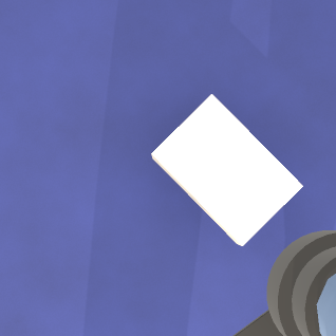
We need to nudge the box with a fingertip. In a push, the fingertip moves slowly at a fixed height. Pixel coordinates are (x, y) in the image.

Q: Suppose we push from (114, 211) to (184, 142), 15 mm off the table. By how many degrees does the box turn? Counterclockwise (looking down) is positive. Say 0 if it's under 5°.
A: -36
